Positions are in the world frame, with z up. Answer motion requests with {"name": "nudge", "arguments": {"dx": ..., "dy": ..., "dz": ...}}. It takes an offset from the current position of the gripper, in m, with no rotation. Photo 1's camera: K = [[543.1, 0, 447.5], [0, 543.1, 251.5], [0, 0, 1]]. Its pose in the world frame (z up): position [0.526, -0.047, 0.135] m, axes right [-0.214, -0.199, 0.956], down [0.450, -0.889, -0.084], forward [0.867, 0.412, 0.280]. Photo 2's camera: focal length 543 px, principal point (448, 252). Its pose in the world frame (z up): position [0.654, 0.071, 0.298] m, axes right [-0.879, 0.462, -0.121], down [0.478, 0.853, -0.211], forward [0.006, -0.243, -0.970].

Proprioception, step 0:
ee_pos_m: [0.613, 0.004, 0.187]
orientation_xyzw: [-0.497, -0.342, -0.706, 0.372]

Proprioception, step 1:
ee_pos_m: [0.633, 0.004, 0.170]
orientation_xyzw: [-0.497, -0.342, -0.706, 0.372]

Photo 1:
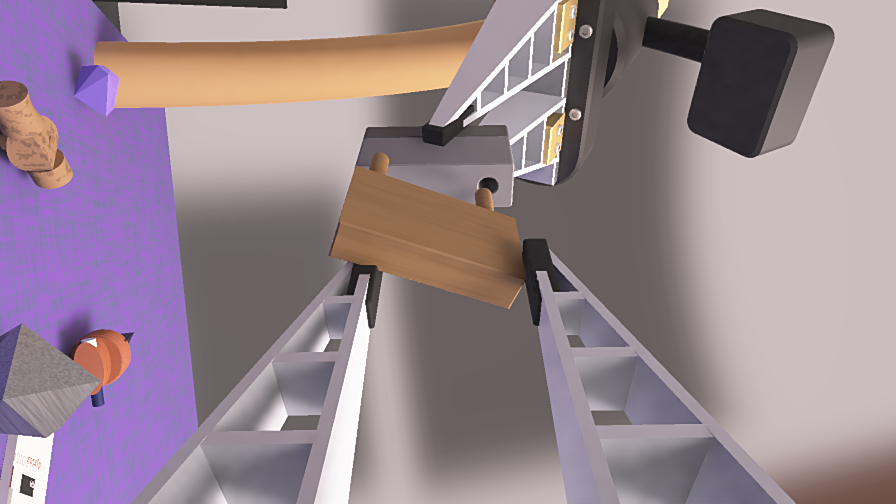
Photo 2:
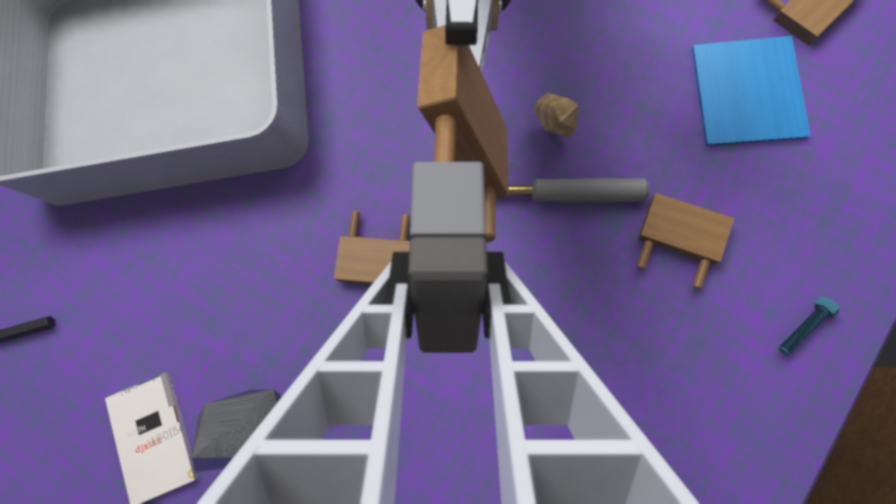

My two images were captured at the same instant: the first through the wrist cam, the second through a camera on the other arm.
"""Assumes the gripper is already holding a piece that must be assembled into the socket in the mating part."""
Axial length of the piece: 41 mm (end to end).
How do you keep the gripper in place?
{"name": "nudge", "arguments": {"dx": 0.000, "dy": 0.000, "dz": 0.000}}
